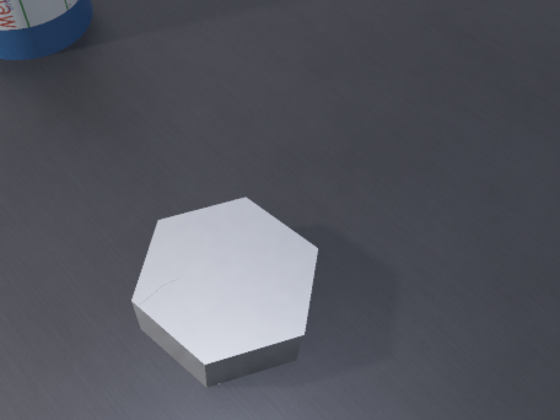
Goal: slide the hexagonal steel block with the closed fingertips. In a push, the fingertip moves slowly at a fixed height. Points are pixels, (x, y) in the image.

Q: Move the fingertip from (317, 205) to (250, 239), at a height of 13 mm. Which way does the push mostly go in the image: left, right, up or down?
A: left

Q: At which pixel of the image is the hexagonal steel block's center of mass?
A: (226, 289)

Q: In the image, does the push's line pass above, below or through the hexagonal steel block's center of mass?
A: Above it

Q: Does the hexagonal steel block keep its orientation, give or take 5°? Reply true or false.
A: false
